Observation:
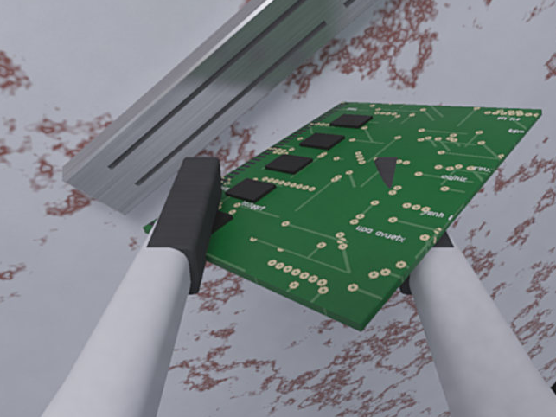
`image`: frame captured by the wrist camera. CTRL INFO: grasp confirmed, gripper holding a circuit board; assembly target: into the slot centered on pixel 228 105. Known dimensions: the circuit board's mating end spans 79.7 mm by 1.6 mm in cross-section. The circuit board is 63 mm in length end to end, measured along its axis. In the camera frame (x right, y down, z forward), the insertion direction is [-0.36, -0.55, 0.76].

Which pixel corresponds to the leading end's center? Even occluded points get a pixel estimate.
[260, 155]

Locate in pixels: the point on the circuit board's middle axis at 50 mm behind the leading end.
[415, 180]

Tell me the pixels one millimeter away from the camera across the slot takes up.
2.6

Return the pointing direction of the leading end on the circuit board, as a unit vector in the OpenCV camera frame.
[-0.71, -0.07, 0.70]

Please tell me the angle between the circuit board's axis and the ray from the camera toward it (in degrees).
42°

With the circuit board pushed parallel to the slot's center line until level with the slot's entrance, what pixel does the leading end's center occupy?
[239, 116]

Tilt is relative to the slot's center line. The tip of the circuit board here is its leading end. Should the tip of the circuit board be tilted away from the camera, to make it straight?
No

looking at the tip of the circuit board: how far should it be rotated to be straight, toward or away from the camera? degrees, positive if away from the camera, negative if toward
-13°

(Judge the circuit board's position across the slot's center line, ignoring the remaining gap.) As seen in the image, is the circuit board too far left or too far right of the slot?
Too far right

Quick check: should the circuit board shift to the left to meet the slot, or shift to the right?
It should shift to the left.

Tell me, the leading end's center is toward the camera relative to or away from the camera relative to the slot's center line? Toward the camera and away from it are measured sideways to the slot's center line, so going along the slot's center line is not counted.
away

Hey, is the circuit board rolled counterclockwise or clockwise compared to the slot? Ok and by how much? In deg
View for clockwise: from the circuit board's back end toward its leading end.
clockwise, 32°

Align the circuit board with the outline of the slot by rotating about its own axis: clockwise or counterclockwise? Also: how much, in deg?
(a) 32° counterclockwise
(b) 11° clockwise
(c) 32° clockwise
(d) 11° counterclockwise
a

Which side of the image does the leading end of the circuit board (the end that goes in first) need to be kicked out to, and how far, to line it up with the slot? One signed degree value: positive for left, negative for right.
-32°

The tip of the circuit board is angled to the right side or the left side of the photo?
It is angled to the left side.

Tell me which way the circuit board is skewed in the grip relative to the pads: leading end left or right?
left
